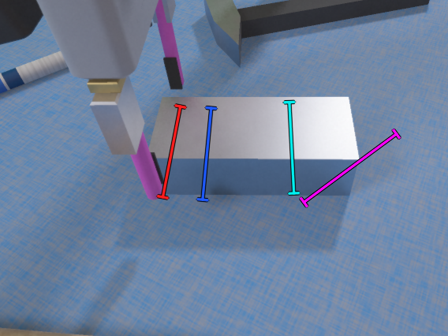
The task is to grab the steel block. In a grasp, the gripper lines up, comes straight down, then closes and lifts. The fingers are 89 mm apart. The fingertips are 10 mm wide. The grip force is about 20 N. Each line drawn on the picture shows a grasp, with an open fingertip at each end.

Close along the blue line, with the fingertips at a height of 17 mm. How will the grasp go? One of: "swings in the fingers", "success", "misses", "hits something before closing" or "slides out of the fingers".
swings in the fingers
